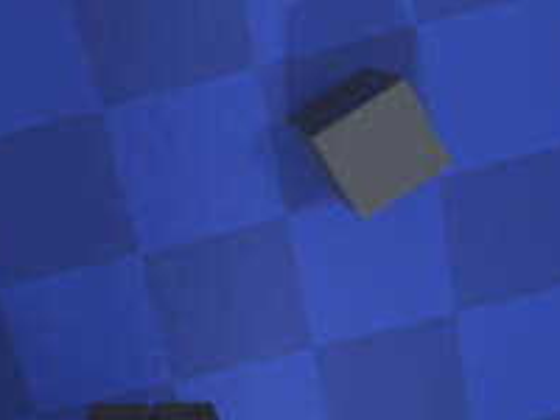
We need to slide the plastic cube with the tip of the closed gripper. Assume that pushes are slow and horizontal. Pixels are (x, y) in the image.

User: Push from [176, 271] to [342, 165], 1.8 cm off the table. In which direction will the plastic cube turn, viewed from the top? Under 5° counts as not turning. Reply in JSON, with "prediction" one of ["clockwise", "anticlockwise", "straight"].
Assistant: {"prediction": "straight"}
